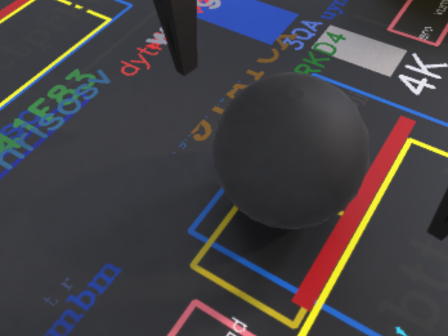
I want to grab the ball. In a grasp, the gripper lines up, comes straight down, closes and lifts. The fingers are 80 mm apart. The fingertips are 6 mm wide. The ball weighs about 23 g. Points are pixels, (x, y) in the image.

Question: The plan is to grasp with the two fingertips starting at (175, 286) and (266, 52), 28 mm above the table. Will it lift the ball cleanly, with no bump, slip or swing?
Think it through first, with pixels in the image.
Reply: Way in: clear.
The fingers overlap it by 10 mm from their tips.
They meet a corner or a slope.
That's too steep for friction to hold.
Answer: No
